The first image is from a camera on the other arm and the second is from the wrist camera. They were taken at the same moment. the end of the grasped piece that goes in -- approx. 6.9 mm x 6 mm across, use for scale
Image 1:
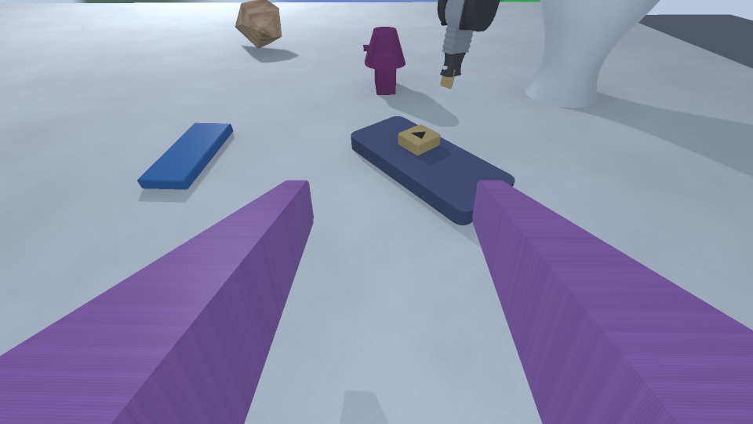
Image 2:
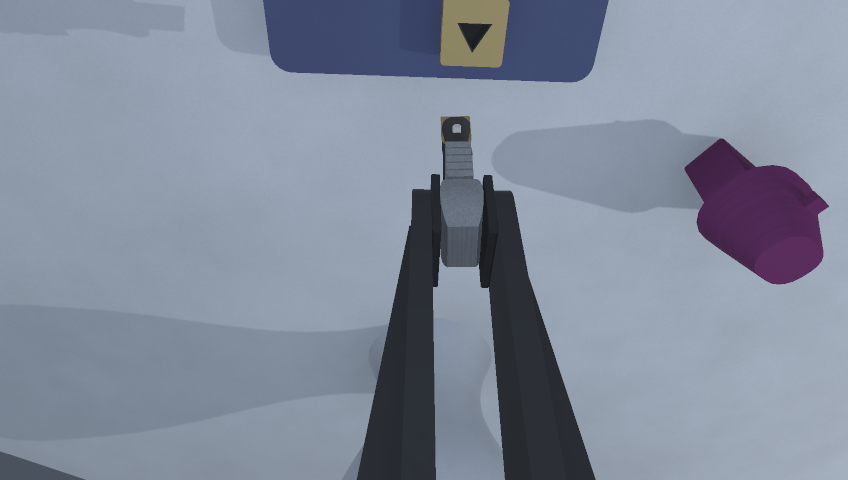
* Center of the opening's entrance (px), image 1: (419, 134)
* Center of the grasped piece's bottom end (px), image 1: (447, 86)
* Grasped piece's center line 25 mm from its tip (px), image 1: (459, 31)
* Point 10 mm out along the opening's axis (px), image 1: (420, 117)
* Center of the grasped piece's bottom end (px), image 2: (455, 122)
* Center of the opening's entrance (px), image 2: (473, 33)
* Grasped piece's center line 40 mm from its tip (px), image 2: (462, 246)
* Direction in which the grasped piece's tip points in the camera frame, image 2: [0.00, -0.74, 0.67]
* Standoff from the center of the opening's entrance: 24.6 mm
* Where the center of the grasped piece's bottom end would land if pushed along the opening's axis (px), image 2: (451, 78)
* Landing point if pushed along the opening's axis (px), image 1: (441, 130)
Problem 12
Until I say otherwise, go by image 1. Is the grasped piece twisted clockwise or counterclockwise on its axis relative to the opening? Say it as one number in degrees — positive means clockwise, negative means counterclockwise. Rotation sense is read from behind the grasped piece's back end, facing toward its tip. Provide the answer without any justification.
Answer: -3.6
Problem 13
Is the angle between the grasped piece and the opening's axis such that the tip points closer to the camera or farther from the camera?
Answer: Closer
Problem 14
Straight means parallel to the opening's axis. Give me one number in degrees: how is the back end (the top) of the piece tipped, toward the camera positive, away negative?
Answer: -5.8°
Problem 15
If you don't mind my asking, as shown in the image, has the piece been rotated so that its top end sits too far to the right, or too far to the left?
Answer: Its top end sits 4.7° too far to the right.
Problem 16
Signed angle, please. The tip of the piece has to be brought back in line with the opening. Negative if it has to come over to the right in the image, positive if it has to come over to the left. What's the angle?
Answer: -4.7°
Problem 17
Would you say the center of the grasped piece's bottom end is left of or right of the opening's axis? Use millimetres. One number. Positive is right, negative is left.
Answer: 12.0
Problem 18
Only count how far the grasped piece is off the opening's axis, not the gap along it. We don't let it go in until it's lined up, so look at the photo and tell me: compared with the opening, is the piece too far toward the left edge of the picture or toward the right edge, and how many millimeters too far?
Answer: Toward the right edge, 12.0 mm
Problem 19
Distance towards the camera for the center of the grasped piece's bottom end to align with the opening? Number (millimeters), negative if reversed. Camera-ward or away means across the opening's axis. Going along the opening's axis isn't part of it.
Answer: 6.1
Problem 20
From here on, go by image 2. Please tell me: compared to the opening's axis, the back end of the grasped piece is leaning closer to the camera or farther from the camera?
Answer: Farther
